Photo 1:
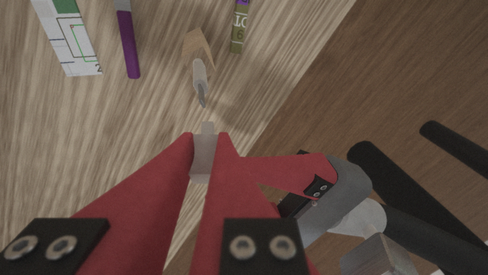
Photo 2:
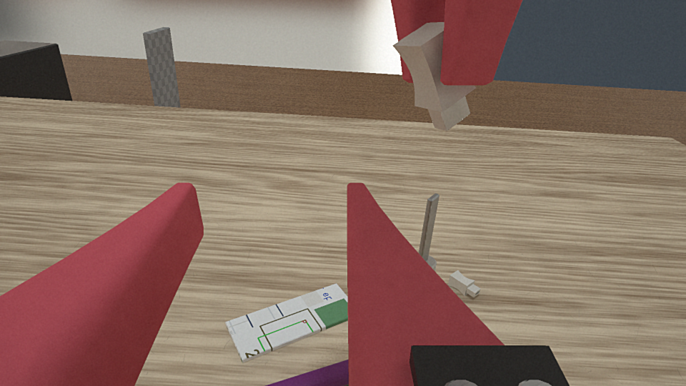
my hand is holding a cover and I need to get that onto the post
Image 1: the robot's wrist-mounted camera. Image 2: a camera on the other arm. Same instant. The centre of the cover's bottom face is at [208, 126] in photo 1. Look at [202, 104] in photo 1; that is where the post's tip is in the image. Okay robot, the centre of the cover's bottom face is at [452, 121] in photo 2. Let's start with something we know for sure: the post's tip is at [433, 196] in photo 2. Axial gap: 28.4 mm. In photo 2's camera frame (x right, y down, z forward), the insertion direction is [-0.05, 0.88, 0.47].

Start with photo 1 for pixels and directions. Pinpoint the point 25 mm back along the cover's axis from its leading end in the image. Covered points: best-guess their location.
[205, 170]
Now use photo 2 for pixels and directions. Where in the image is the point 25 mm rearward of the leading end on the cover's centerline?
[428, 47]
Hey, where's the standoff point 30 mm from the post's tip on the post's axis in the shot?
[448, 114]
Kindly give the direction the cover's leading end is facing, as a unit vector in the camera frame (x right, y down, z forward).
[0.41, 0.76, 0.51]
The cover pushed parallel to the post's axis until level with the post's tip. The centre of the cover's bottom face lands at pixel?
[438, 199]
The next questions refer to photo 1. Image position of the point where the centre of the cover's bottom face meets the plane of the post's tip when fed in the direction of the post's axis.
[205, 103]
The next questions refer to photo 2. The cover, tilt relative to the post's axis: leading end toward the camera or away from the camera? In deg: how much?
Away, 14°
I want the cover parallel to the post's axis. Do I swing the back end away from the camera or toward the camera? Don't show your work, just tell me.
Away
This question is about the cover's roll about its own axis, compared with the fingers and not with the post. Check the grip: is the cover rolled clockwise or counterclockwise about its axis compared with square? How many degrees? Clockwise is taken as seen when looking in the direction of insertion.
Clockwise, 3°
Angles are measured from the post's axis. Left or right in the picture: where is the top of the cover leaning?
Left
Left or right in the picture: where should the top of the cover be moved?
Right
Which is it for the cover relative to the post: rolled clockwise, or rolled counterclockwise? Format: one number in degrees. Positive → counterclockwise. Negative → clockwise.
-23
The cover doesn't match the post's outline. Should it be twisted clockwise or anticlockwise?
anticlockwise
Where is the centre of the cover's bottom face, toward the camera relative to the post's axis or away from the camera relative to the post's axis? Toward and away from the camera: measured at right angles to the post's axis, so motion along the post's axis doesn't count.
Toward
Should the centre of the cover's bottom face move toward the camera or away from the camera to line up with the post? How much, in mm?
Away, 1.6 mm
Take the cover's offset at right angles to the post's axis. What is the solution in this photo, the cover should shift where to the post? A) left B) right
A
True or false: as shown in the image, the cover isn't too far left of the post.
True
